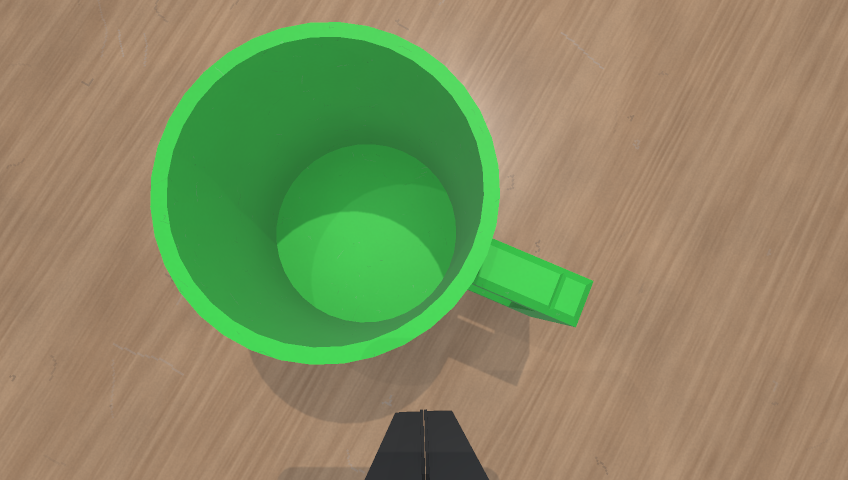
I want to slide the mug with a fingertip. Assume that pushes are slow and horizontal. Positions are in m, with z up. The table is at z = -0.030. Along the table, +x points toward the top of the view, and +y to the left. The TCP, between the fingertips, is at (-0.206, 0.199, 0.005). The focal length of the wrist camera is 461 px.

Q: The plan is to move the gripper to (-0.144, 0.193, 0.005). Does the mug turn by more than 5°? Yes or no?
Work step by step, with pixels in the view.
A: The push goes from (423, 419) to (443, 215).
In the view, it goes mostly up.
The center of mass is at (373, 226).
The push's line passes right of the center of mass.
Pushing up, right of the center of mass, turns it counterclockwise.
Answer: Yes
